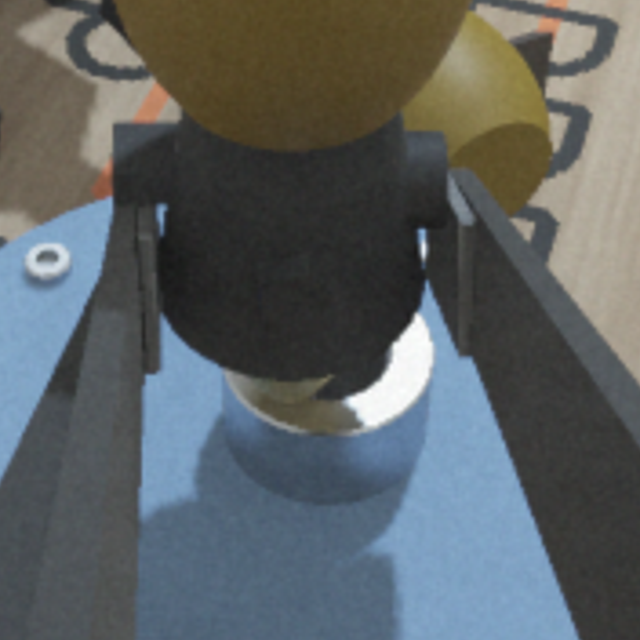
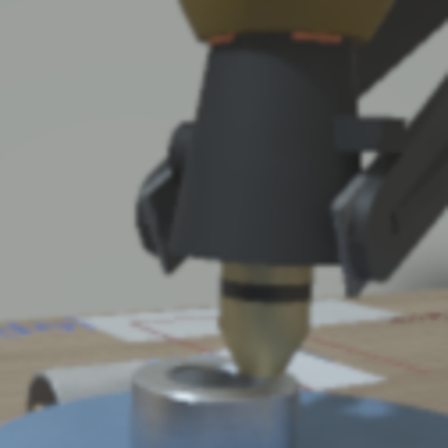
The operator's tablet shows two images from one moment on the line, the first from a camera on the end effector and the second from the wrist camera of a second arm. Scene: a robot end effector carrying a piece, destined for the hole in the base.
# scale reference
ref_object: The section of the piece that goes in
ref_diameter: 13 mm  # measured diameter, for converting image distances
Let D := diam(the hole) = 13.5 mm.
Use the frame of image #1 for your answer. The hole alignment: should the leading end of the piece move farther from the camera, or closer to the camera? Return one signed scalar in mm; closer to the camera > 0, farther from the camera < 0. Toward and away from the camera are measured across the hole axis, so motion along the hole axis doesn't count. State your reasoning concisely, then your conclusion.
Image #1: tip at [288, 378], hole at [327, 348]
Image #2: tip at [260, 371], hole at [215, 375]
Let g be the gap along the axis, d the offset away from image #1's camera, and s the offset to the right in image #1
s ≈ -4.2 mm
In image #1 it looks -3.4 mm out along the axis: 0.64 g + 0.77 d + 0.01 s = -3.4
In image #2 it looks 1.0 mm out along the axis: 0.97 g - 0.19 d + 0.15 s = 1.0
Solving: g = 0.7 mm, d = -5.0 mm
Answer: -5.0
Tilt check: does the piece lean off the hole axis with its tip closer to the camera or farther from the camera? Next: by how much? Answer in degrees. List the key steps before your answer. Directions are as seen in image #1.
If it were straight, the piece would be seen about 39° from end-on
It's seen about 39° from end-on
Its tail end leans 39 - 39 = 0°
Answer: 0°
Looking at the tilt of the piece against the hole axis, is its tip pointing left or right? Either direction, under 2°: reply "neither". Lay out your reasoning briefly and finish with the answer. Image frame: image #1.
Tip at [288, 378]
30 mm back along its center line: [290, 181]
If it were straight, that would be at [290, 181]
The difference has a component of 0.0 px left
At about 10.44 px/mm, that's 0.0 / 10.44 = 0.0 mm
Its tail end leans asin(0.0 / 30) = 0° that way
Answer: neither
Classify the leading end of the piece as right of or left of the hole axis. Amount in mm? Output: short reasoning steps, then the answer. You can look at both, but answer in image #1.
Tip at [288, 378], hole at [327, 348]
Gap along the axis ≈ 0.7 mm
Pushed straight in, it lands at [288, 382]
Its miss has a component of 37.8 px left
Scale that way ≈ 9.07 px/mm
Offset = 37.8 / 9.07 = 4.2 mm
Answer: Left, 4.2 mm
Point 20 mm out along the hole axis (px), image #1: [331, 223]
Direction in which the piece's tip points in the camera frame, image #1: [0.01, 0.70, 0.72]
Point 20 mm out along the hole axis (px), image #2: [222, 233]
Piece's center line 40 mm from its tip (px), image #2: [278, 77]
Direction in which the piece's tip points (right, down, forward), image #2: [-0.03, 0.97, 0.22]
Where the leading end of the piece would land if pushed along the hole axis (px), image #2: [260, 375]
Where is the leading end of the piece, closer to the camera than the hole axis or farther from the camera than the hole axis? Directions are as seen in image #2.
Farther
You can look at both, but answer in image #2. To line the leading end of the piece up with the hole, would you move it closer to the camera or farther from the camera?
Closer
